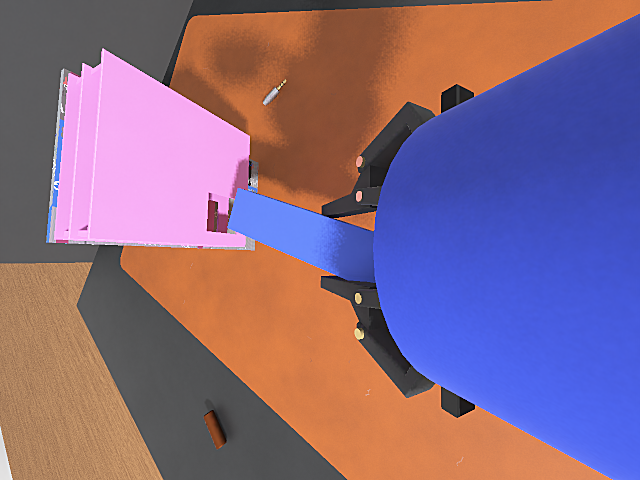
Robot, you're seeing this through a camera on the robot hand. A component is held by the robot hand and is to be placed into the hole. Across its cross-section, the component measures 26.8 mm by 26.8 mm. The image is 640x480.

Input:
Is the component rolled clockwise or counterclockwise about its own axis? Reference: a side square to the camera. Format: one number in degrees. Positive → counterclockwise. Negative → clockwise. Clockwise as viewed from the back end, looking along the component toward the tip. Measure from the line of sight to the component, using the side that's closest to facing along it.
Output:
7
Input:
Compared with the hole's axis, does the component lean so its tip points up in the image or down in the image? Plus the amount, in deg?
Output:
up, 19 deg
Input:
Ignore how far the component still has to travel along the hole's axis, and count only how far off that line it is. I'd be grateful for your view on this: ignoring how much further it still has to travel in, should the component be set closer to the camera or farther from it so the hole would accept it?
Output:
farther
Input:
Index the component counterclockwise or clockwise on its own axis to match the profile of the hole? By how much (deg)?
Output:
clockwise, 2 deg
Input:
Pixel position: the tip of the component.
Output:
[247, 210]
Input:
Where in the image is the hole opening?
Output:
[223, 214]
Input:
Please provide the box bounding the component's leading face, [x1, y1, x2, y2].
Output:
[227, 187, 264, 230]
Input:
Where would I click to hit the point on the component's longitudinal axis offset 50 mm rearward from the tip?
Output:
[306, 233]
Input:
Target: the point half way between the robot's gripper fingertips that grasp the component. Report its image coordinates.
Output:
[329, 246]
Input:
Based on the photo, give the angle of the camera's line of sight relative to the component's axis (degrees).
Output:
48 deg
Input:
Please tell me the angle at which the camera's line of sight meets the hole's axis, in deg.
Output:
42 deg
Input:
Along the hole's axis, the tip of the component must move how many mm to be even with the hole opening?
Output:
35.8 mm
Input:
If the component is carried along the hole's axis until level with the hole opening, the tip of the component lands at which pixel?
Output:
[211, 213]
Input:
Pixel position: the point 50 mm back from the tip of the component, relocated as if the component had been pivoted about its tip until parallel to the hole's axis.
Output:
[309, 206]
